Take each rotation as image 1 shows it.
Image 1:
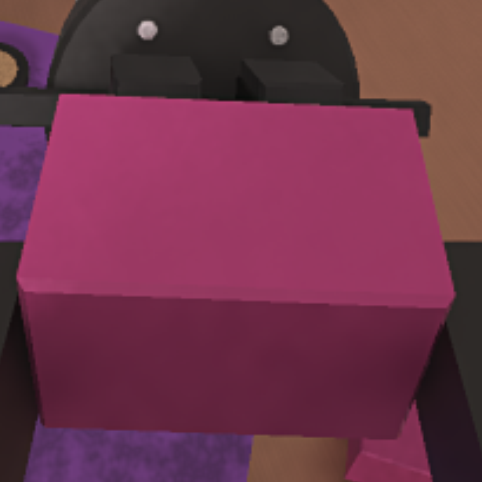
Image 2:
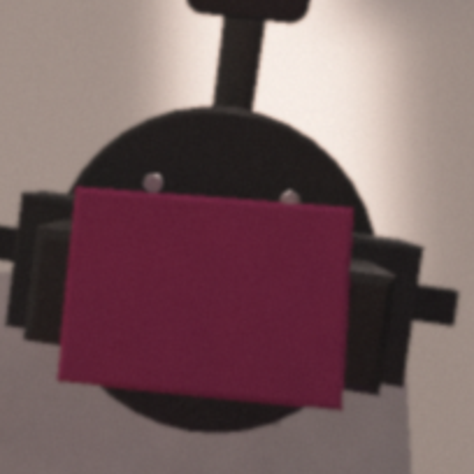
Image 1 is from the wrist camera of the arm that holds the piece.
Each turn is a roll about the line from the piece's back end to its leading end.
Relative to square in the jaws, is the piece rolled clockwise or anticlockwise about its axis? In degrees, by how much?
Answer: clockwise, 3°

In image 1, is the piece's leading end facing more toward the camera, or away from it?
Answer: away
